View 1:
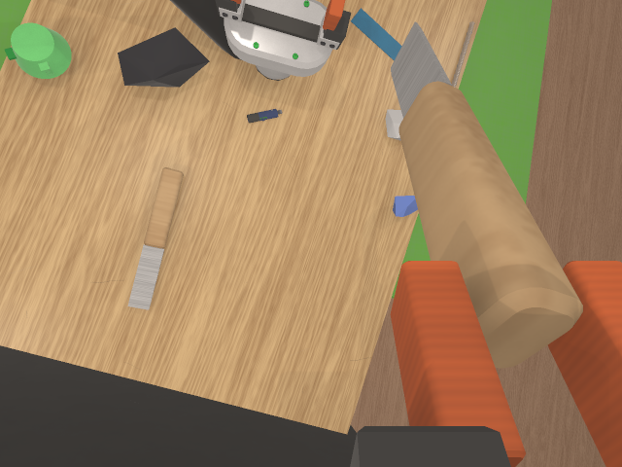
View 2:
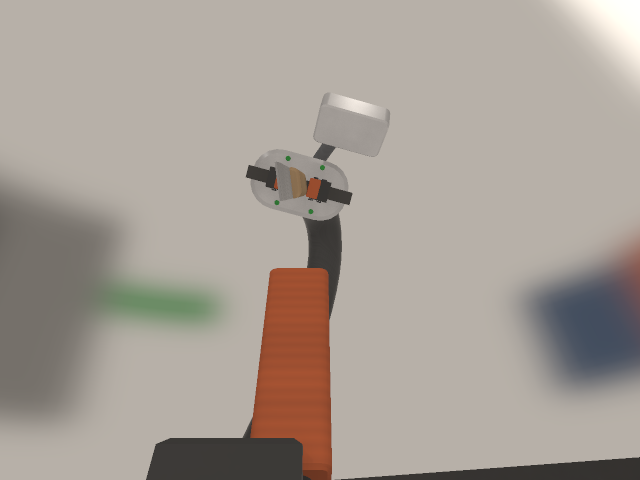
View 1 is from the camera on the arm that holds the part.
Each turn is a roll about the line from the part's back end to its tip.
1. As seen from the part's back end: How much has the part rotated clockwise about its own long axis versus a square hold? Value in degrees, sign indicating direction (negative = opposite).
22
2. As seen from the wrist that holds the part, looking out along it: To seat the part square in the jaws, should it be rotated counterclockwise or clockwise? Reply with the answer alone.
counterclockwise
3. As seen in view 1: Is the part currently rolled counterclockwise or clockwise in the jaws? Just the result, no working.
clockwise
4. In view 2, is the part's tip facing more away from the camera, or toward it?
toward
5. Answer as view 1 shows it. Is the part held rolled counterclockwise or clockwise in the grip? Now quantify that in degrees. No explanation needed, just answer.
clockwise, 22°
